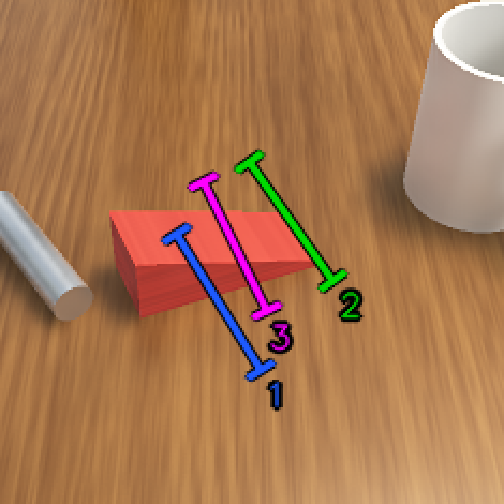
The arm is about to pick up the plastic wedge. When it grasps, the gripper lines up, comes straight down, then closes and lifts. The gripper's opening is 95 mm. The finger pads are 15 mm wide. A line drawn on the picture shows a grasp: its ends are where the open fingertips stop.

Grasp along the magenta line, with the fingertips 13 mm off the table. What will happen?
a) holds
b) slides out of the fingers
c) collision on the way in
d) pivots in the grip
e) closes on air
a
